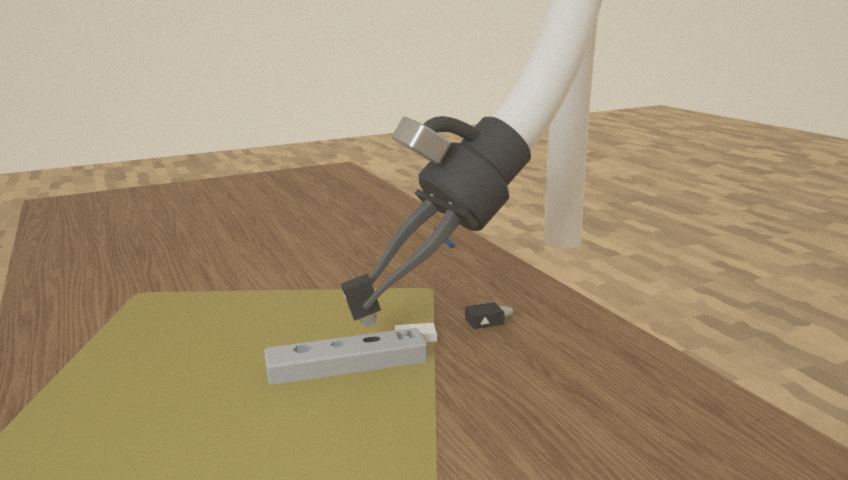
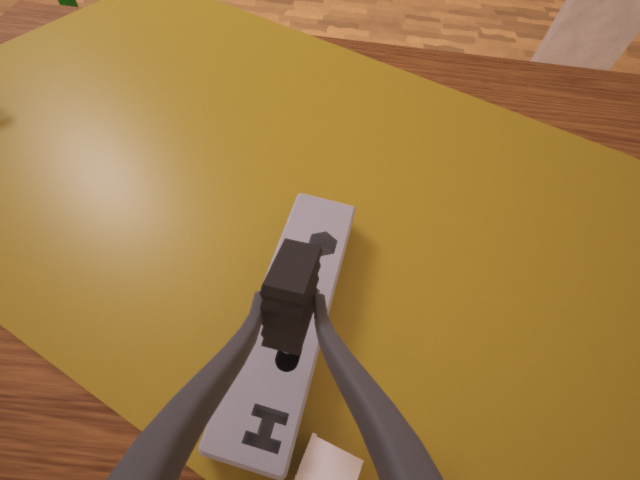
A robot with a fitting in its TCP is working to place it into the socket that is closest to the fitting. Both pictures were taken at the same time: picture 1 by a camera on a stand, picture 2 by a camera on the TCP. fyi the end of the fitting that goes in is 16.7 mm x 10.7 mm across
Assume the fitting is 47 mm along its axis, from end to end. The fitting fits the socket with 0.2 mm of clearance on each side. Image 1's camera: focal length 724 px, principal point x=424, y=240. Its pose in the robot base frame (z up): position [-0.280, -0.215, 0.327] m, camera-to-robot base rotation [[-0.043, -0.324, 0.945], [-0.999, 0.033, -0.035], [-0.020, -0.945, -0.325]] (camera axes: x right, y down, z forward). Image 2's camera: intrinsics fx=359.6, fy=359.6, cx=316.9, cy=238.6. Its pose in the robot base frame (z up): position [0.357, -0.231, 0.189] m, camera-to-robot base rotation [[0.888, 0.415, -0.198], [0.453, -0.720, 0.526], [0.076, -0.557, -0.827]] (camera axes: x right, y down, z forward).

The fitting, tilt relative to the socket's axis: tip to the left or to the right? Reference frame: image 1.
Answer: Right
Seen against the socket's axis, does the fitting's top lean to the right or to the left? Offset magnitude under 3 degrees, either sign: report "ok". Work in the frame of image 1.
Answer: Left
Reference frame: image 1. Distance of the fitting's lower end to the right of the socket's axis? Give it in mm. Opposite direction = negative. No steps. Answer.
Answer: 0
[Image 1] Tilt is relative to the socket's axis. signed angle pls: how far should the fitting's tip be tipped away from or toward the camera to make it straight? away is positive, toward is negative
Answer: -6°
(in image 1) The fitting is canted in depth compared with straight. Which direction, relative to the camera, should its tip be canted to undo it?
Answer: Toward the camera
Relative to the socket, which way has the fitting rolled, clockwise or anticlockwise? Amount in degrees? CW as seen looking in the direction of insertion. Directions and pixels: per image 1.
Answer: 0 degrees
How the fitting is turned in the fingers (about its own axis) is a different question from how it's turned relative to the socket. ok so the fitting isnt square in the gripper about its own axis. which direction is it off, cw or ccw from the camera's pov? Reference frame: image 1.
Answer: cw
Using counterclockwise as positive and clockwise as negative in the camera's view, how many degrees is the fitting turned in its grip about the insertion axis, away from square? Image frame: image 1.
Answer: -15°
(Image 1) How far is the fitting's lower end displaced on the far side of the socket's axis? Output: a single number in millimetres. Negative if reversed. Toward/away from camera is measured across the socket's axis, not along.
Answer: 0
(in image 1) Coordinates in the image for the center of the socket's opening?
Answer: x=371, y=339
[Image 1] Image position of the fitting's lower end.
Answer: x=370, y=324
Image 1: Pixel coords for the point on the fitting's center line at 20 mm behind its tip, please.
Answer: x=364, y=306
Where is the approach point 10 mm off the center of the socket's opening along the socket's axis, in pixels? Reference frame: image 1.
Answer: x=371, y=329
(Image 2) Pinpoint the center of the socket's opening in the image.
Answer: x=288, y=353
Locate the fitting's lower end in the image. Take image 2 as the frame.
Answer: x=289, y=342
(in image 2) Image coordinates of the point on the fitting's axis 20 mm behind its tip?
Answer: x=290, y=313
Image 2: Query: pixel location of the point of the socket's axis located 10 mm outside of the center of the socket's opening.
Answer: x=289, y=346
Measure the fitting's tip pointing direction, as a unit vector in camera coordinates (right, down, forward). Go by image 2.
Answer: [-0.08, 0.77, 0.64]
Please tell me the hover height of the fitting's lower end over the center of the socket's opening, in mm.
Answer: 16
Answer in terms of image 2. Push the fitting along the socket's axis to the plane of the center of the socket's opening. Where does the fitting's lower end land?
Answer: x=288, y=353
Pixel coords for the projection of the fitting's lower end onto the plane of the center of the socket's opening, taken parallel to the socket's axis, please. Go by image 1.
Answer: x=371, y=339
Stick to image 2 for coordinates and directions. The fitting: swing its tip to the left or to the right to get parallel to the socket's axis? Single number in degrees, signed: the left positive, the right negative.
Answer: -1
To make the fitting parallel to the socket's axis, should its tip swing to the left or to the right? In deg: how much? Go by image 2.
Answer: 1 degree right
